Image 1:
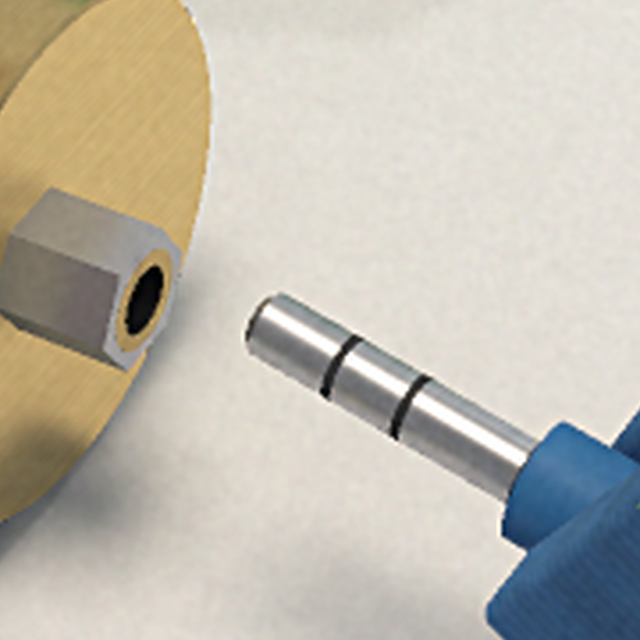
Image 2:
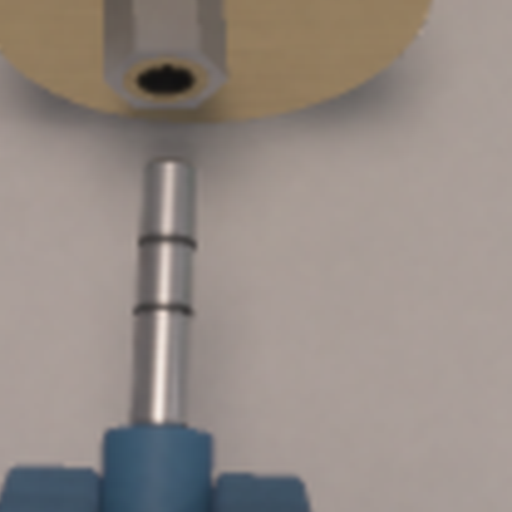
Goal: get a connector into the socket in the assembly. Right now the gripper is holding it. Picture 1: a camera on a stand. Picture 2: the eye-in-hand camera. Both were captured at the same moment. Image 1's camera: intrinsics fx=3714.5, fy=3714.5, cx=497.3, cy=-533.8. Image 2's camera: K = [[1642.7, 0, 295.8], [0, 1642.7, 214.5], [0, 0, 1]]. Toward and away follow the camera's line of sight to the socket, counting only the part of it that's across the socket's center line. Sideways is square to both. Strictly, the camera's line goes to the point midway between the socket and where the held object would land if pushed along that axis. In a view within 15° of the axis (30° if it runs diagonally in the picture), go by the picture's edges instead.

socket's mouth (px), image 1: [144, 300]
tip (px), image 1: [259, 318]
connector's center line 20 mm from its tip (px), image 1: [440, 424]
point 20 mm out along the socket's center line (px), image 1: [329, 371]
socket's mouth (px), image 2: [166, 80]
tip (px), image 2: [170, 163]
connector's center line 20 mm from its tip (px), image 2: [162, 341]
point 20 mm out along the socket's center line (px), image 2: [171, 237]
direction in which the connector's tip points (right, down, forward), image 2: [0.02, -0.95, 0.31]
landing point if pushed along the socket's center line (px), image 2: [167, 65]
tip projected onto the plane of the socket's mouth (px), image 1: [142, 274]

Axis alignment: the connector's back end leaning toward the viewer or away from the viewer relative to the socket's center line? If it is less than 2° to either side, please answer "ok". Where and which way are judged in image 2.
away

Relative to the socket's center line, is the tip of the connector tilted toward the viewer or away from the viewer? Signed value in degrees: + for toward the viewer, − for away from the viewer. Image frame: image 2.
9

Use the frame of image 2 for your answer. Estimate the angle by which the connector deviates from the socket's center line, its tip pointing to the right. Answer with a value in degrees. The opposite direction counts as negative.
4

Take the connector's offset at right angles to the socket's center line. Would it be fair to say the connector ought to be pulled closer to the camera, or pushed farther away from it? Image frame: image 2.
pushed

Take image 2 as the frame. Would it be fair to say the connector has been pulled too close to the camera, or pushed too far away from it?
pulled

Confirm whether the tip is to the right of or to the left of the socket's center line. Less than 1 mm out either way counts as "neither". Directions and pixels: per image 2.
neither

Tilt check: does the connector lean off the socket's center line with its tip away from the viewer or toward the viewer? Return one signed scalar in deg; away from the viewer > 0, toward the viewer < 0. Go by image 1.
-4

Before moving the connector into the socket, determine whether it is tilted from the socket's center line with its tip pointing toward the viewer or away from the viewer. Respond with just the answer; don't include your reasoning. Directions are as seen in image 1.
toward
